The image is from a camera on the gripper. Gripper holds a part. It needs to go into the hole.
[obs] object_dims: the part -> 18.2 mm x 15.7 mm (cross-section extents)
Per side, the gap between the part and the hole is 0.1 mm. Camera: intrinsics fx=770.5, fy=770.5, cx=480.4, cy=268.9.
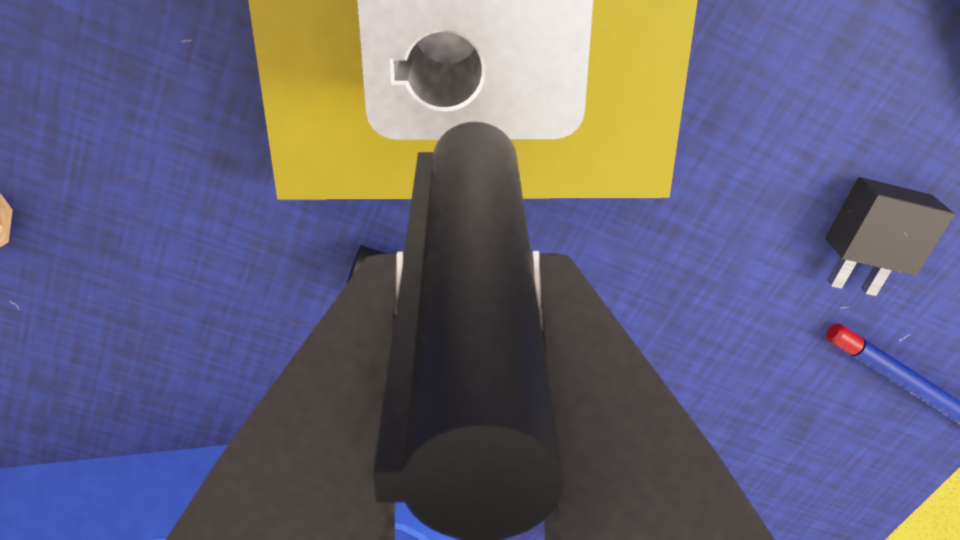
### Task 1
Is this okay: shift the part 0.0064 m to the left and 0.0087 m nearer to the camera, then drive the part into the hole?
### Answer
Yes. It's already straight, so go ahead.
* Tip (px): (474, 162)
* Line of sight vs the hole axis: 17 degrees
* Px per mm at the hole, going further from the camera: 4.8
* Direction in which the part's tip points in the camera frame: [-0.02, -0.52, 0.86]
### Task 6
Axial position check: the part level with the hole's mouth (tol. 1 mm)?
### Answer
No
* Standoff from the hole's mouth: 0.0268 m
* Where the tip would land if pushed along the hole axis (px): (473, 112)
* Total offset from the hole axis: 0.0108 m
